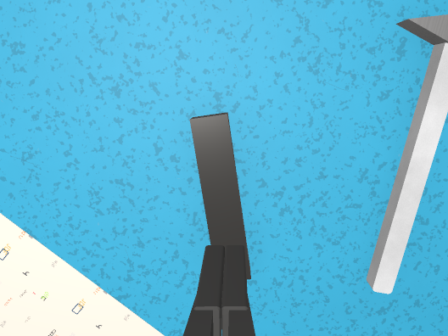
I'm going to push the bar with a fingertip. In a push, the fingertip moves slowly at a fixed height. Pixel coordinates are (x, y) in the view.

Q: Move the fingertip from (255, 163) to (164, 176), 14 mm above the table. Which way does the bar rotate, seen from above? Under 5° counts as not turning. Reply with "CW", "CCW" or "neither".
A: CCW

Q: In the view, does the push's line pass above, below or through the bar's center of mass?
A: Above it

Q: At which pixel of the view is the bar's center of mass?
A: (222, 199)

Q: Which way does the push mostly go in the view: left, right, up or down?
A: left
